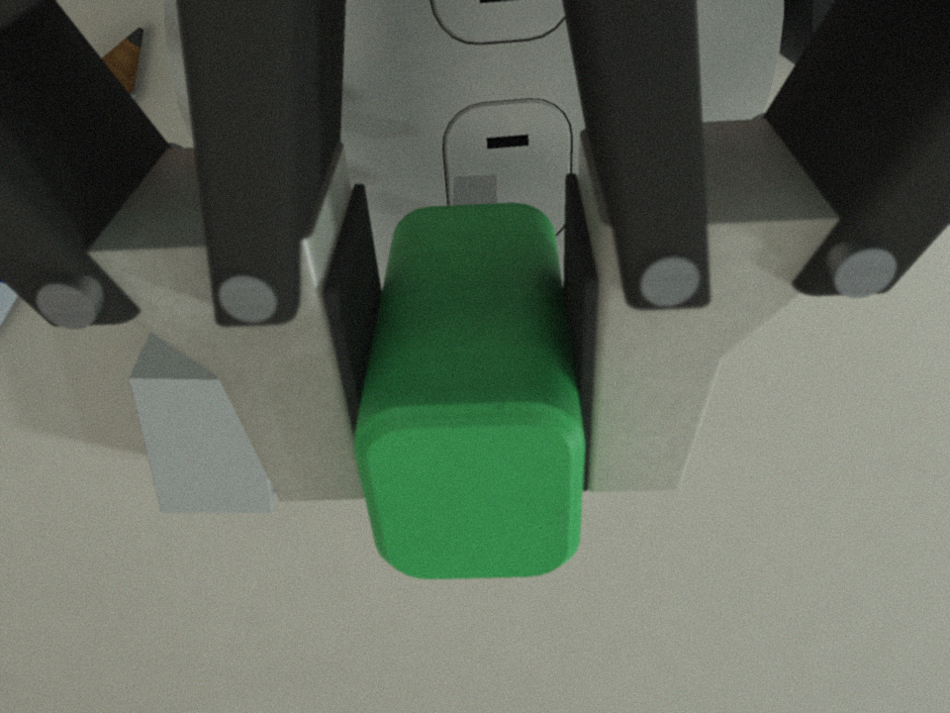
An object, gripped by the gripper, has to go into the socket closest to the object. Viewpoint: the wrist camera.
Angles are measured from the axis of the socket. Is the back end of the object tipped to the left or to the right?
left
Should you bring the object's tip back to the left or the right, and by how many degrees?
The left, 5°
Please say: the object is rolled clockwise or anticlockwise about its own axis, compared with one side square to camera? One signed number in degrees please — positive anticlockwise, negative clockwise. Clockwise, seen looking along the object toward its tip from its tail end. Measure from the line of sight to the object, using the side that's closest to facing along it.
4
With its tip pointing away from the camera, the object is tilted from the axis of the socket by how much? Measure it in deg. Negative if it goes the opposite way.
-1
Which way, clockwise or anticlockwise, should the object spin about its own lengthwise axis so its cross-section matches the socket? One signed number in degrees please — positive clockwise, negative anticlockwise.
0
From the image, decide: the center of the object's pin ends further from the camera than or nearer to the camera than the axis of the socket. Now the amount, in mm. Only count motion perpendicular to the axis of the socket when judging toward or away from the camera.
further, 0.6 mm
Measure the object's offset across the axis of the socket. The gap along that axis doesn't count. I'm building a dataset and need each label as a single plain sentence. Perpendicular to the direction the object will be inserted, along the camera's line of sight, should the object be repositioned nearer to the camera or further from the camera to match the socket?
It should be repositioned nearer to the camera.
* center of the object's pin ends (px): x=477, y=216
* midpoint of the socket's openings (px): x=508, y=179
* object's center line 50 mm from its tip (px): x=474, y=451
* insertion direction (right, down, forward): [-0.07, -0.60, 0.79]
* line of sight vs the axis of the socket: 25 degrees
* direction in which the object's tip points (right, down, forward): [0.01, -0.63, 0.78]
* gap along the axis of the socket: 9.4 mm
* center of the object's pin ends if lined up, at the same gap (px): x=515, y=204
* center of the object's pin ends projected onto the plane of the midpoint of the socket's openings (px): x=473, y=190
